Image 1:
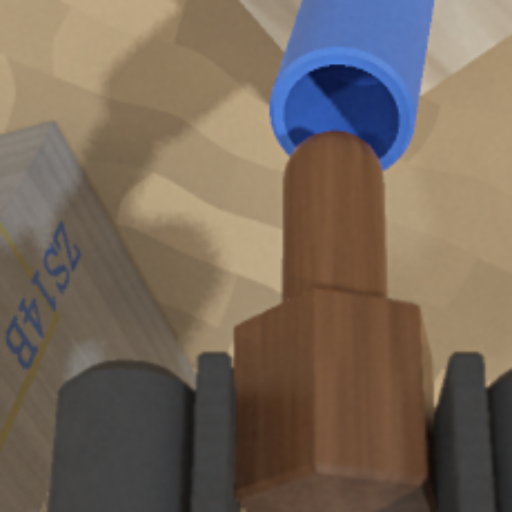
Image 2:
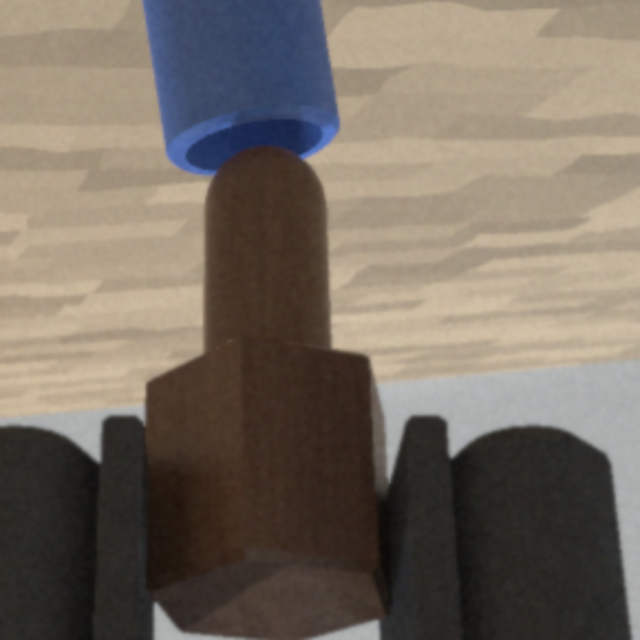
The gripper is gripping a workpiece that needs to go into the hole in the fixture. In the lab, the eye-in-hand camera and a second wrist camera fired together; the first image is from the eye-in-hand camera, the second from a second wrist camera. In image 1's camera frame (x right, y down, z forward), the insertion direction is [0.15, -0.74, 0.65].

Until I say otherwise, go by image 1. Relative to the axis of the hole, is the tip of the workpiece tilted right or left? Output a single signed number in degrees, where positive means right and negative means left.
-12
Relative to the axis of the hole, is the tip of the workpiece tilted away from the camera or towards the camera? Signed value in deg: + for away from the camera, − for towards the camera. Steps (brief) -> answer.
Tip at (332, 142)
30 mm back along its center line: (337, 484)
If it were straight, that would be at (271, 396)
The difference has a component of 92.0 px away from the camera
At about 10.02 px/mm, that's 92.0 / 10.02 = 9.2 mm
Its tail end leans asin(9.2 / 30) = 18° that way, so its tip points towards the camera
=> -18
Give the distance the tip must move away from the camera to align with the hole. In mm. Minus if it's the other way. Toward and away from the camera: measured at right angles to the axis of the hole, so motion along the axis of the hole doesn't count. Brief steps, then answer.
Image 1: tip at (332, 142), hole at (341, 119)
Image 2: tip at (264, 160), hole at (254, 146)
Let g be the gap along the axis, d the offset away from image 1's camera, and s the offset to the right in image 1
s ≈ -0.2 mm
In image 1 it looks 1.9 mm out along the axis: 0.52 g + 0.85 d = 1.9
In image 2 it looks 1.0 mm out along the axis: 0.95 g - 0.31 d - 0.08 s = 1.0
Solving: g = 1.5 mm, d = 1.3 mm
=> -1.3
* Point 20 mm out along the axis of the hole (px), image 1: (304, 271)
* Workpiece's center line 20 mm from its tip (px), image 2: (268, 423)
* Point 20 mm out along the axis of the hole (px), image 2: (299, 433)
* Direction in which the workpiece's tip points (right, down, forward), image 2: [0.00, -0.93, 0.37]
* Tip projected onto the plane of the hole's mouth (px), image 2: (261, 139)
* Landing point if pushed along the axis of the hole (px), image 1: (335, 132)
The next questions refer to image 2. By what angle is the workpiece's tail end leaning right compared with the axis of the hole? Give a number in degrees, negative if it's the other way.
-7
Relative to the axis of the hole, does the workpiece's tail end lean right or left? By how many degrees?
7° left
